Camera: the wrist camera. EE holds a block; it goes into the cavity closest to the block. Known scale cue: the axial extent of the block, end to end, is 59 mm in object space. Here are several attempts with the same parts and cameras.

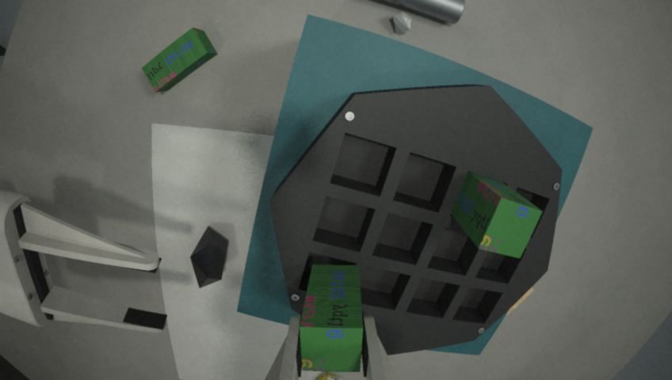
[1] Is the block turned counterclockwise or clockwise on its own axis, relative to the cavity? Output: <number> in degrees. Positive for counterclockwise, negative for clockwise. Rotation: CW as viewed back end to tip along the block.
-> +16

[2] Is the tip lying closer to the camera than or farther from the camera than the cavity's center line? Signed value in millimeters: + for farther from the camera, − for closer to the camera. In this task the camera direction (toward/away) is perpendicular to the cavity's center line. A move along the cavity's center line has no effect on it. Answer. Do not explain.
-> +1.5

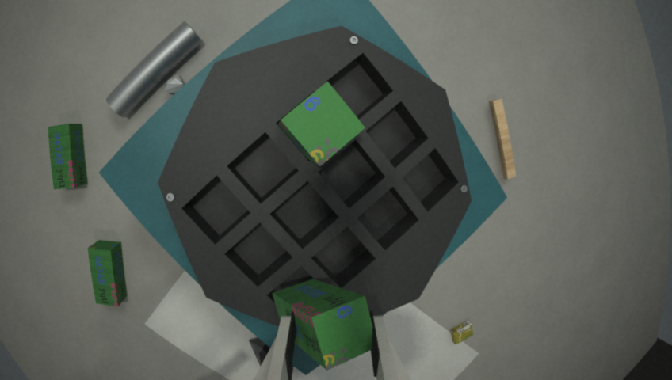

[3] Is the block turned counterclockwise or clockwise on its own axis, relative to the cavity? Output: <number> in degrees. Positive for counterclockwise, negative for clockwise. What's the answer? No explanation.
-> -30

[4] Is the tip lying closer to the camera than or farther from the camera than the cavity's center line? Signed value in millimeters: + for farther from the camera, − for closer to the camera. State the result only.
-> +2.7
